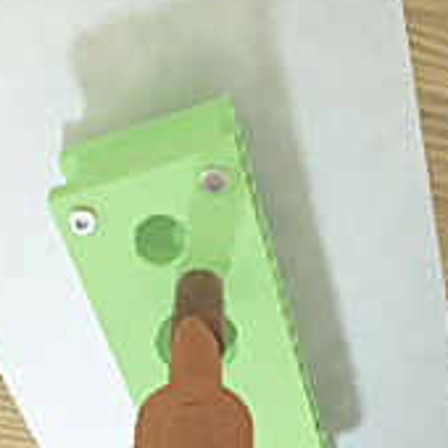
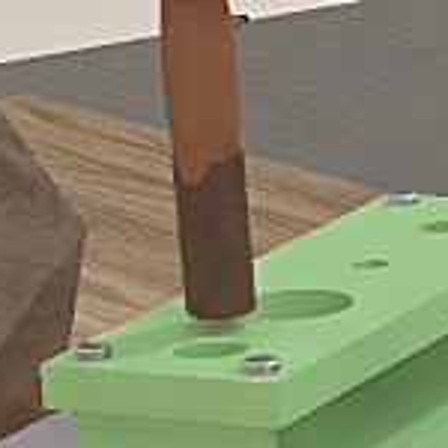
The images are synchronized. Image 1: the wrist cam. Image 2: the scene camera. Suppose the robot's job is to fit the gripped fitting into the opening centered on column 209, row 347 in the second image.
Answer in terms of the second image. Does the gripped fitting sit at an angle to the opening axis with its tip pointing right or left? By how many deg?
Right, 1°

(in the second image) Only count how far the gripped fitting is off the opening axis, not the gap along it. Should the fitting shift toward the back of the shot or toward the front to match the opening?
Toward the front

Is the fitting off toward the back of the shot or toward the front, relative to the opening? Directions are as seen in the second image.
Toward the back
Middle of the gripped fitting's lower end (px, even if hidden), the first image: (199, 290)
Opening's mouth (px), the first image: (161, 241)
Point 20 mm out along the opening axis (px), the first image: (158, 290)
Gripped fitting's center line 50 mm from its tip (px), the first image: (194, 432)
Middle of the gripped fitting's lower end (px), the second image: (221, 310)
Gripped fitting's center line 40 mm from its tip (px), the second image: (197, 37)
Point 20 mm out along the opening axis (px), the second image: (198, 209)
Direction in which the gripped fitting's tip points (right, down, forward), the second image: [0.06, 0.91, 0.40]
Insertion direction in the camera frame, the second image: [0.05, 0.93, 0.36]
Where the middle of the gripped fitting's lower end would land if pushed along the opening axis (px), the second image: (222, 325)
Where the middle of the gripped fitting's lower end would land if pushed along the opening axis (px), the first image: (199, 285)

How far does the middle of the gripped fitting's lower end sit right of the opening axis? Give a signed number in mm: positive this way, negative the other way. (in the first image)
8.0

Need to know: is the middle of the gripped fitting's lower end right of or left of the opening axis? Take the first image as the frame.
Right
